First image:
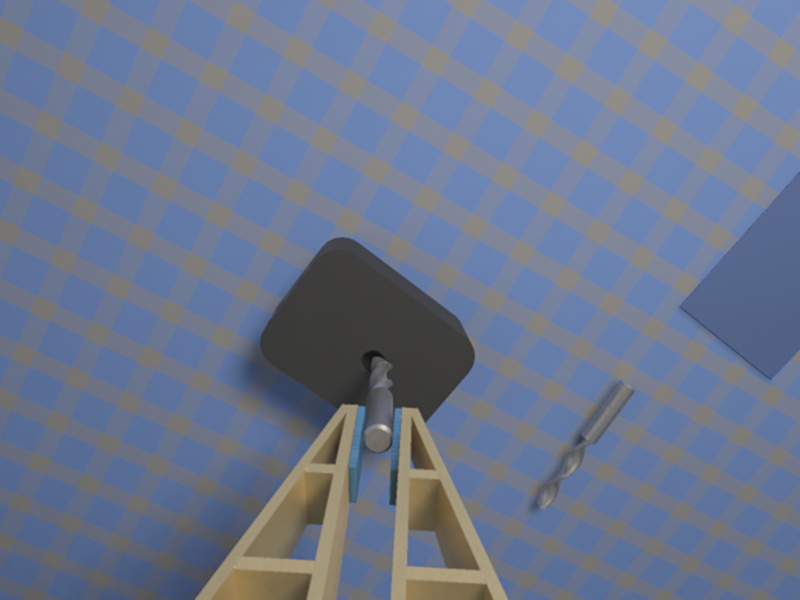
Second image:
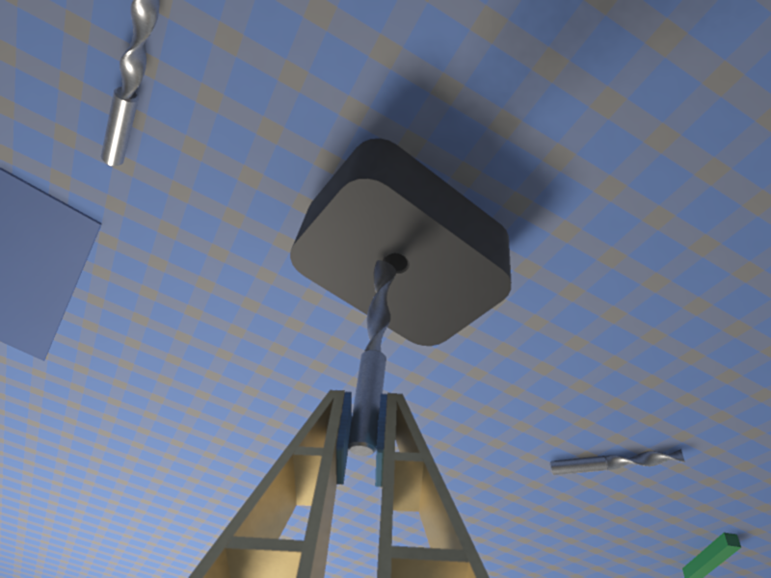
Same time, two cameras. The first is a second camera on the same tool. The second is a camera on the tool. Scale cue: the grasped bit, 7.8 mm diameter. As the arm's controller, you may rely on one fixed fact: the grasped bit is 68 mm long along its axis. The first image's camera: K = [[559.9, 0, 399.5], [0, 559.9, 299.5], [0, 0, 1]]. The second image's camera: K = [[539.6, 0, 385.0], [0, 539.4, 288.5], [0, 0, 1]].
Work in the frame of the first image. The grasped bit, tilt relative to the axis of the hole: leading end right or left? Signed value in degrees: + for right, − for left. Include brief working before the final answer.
Leading end at (381, 363)
50 mm back along its center line: (379, 413)
If it were straight, that would be at (385, 430)
The difference has a component of 5.4 px left
At about 3.52 px/mm, that's 5.4 / 3.52 = 1.5 mm
Its rear end leans asin(1.5 / 50) = 2° that way, so its leading end points right
=> 2
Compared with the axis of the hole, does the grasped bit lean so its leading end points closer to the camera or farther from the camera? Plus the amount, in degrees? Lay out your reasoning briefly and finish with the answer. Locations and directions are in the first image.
If it were straight, the grasped bit would be seen about 22° from end-on
It's seen about 16° from end-on
Its rear end leans 22 - 16 = 6° closer to the camera, so its leading end points farther from the camera
=> 6° farther
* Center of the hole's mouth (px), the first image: (372, 362)
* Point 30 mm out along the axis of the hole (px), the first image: (373, 397)
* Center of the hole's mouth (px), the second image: (395, 263)
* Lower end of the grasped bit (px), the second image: (385, 265)
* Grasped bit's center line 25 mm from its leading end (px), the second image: (378, 322)
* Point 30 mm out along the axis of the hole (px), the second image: (384, 325)
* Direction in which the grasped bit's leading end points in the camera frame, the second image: [0.10, -0.76, 0.65]
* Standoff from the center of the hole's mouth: 1.7 mm
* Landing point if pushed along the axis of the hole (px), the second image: (386, 262)
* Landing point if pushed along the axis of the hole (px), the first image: (381, 362)
